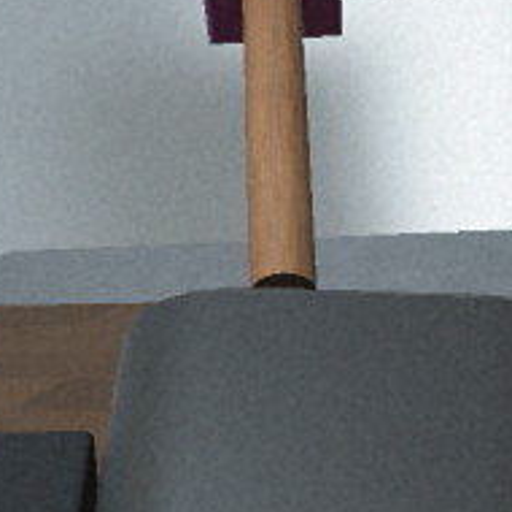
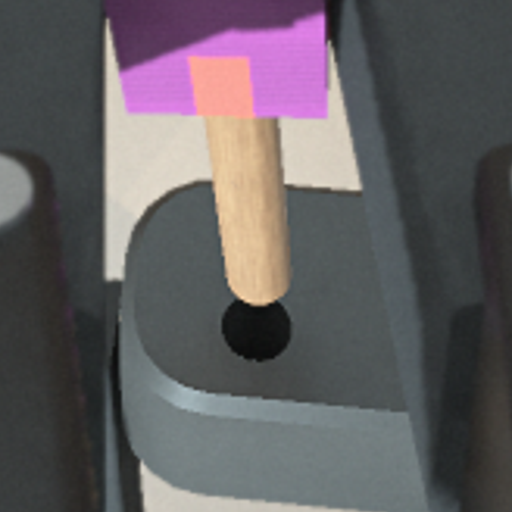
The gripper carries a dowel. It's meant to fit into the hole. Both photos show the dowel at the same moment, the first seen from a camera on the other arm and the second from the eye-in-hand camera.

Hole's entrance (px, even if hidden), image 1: [278, 339]
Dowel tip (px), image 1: [283, 294]
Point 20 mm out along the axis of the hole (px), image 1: [298, 136]
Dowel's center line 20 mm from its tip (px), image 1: [276, 102]
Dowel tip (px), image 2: [259, 273]
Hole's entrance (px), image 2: [256, 327]
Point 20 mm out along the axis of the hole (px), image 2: [272, 208]
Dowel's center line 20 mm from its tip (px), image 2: [244, 145]
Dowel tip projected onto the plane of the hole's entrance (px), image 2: [255, 304]
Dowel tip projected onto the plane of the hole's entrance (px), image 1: [277, 354]
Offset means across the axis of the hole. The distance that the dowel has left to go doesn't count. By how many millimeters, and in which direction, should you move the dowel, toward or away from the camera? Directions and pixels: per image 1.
1.9 mm toward the camera
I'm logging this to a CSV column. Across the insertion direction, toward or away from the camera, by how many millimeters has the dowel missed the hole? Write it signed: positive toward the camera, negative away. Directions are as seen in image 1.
-1.9
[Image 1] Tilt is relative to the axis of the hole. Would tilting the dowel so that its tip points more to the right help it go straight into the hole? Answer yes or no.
no
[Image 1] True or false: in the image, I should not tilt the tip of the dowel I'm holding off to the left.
False
